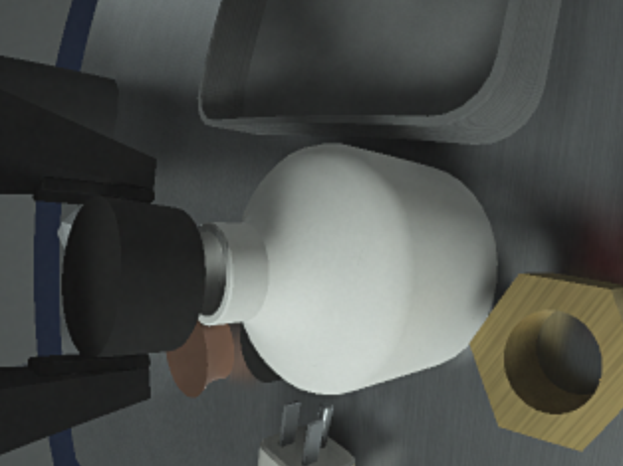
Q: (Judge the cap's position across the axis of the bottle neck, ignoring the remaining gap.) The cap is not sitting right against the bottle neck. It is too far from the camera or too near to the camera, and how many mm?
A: Too near to the camera, by 1.8 mm.
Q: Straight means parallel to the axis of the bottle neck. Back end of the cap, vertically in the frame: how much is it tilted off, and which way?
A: 5°, up
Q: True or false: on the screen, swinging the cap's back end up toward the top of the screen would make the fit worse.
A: True
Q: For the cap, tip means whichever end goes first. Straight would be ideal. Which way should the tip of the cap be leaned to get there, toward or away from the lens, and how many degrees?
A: Toward the lens, 7°
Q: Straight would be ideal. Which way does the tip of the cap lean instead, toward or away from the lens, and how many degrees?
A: Away from the lens, 7°
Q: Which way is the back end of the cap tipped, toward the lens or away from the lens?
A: Toward the lens
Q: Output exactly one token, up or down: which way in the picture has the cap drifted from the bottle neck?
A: down
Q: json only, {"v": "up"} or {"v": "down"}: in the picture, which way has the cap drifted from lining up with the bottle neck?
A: {"v": "down"}
